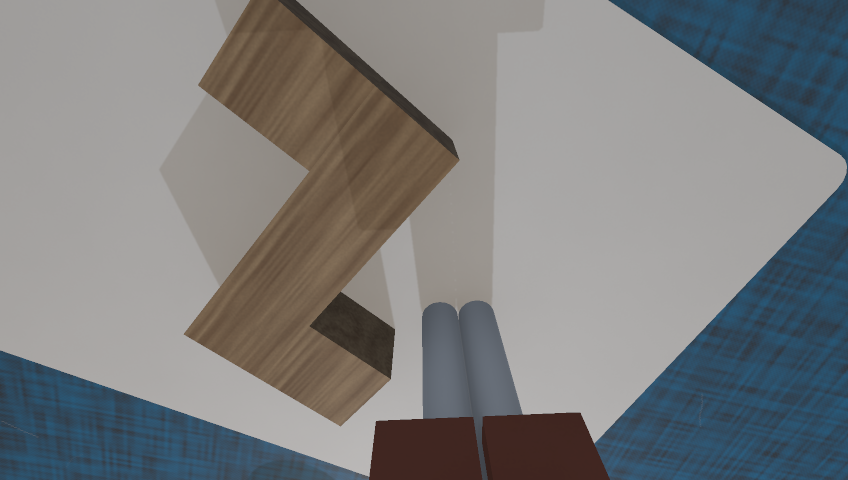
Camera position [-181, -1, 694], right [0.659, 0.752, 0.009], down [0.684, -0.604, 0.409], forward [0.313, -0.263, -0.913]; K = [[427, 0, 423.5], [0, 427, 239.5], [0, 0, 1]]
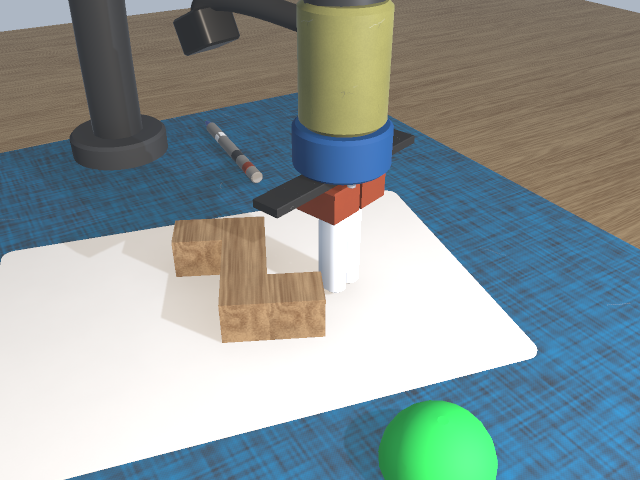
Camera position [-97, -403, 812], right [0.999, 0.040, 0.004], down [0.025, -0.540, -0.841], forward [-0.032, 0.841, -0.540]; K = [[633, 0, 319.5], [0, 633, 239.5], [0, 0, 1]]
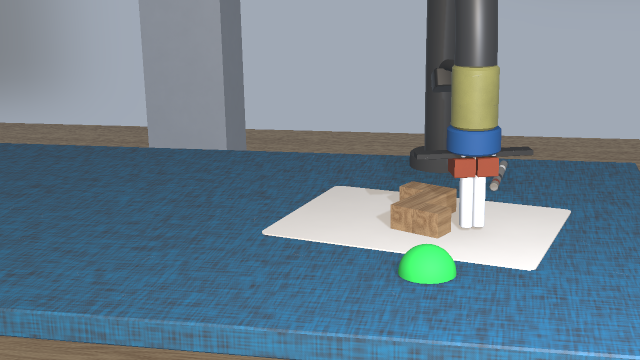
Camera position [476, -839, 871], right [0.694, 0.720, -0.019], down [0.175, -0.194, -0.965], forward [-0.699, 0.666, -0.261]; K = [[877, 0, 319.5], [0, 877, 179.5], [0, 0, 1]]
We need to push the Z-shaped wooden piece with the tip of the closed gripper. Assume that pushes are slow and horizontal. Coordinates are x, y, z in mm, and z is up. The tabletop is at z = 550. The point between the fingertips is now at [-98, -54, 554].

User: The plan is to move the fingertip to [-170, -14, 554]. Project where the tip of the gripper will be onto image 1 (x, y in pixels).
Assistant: [410, 107]

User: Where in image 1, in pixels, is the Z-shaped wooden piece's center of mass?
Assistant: [319, 235]

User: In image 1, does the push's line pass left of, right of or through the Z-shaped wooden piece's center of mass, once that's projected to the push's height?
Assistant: Right of it

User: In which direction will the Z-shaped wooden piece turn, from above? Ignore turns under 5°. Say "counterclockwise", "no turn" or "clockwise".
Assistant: counterclockwise
